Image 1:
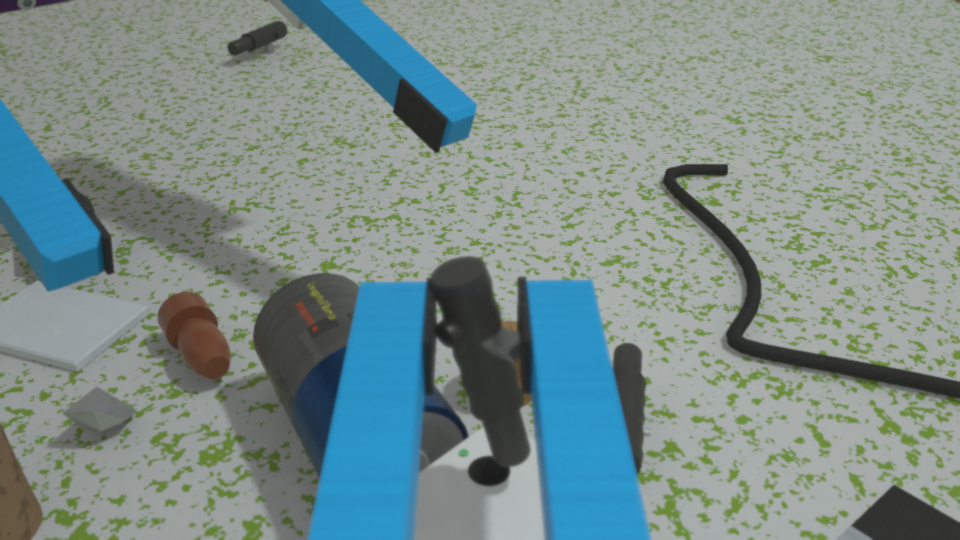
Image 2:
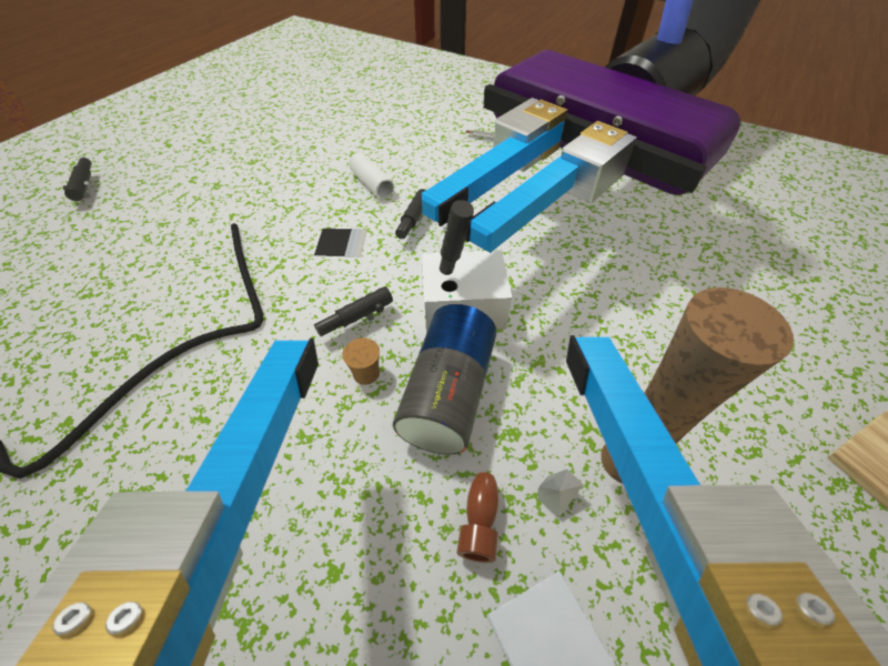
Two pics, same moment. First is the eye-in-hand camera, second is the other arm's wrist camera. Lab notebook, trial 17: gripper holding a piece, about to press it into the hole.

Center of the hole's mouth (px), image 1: [489, 470]
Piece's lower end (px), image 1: [512, 453]
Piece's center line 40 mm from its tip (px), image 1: [462, 284]
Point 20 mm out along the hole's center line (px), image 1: [488, 393]
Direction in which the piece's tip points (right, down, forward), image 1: [0.23, 0.83, 0.50]
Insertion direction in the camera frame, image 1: [0.01, 0.85, 0.52]
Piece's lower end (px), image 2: [446, 269]
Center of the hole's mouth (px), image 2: [449, 286]
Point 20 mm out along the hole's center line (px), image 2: [449, 256]
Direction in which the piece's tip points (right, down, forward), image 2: [-0.16, 0.47, 0.87]
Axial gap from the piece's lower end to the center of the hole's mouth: 6.9 mm
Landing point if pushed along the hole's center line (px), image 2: [446, 279]
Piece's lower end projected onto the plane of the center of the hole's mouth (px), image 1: [511, 479]
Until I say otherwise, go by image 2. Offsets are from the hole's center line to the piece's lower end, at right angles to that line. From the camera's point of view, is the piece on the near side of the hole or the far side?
The far side.
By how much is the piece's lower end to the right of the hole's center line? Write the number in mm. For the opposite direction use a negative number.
-1.6
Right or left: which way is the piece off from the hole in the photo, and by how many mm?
Left, 1.6 mm
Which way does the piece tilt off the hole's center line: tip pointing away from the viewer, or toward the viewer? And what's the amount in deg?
Away, 9 degrees
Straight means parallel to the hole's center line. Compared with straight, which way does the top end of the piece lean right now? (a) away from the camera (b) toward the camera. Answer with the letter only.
b
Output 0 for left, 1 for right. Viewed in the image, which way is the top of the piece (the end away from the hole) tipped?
1
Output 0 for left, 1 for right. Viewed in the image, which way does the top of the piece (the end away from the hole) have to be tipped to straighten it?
0
